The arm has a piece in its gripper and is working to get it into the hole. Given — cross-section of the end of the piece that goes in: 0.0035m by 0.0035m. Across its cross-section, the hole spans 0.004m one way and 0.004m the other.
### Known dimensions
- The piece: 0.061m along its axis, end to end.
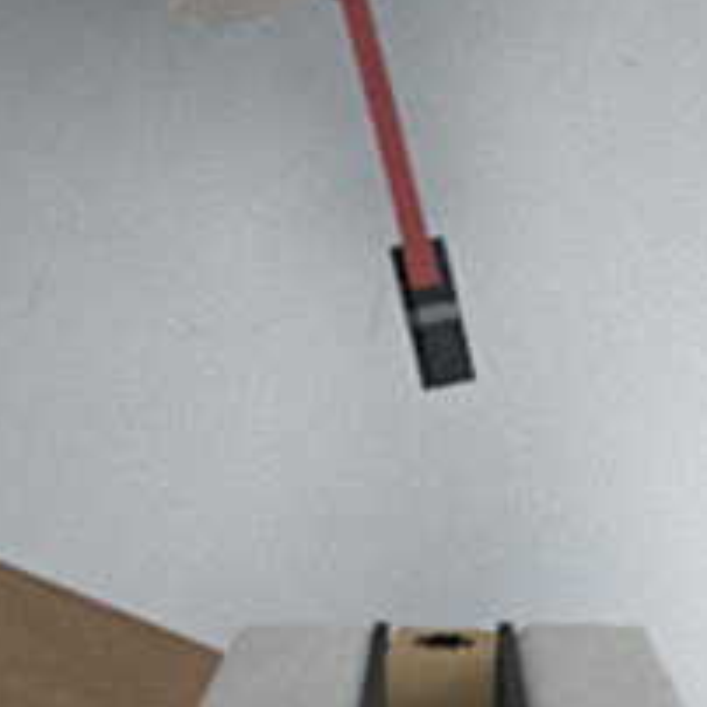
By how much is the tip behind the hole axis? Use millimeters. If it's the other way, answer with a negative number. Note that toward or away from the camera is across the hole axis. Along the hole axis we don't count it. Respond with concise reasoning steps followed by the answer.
Tip at (450, 386), hole at (444, 641)
Gap along the axis ≈ 17.2 mm
Pushed straight in, it lands at (449, 646)
Its miss has a component of 5.2 px toward the viewer
Scale that way ≈ 4.09 px/mm
Offset = 5.2 / 4.09 = 1.3 mm
So: -1.3
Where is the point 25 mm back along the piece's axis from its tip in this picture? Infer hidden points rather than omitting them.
(359, 17)
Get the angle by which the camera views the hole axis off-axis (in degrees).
74°
